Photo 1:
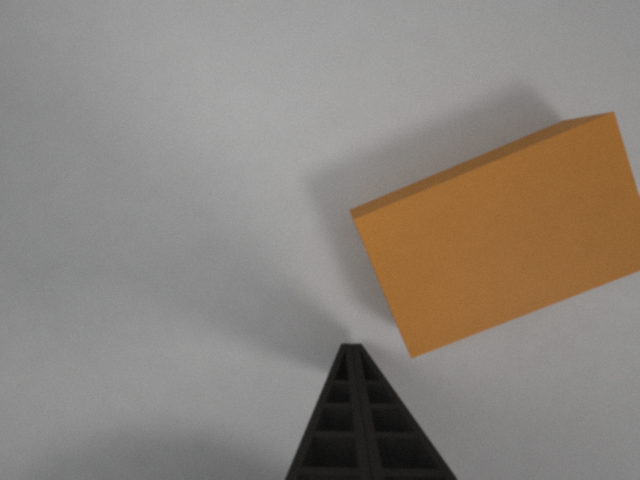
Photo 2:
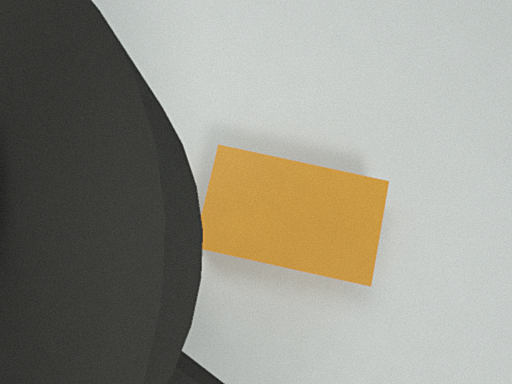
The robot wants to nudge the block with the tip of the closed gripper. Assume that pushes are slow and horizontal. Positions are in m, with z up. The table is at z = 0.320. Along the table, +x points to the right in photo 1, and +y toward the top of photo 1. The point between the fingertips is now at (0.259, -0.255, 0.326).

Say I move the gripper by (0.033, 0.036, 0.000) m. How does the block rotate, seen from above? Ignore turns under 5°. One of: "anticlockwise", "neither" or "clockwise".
neither
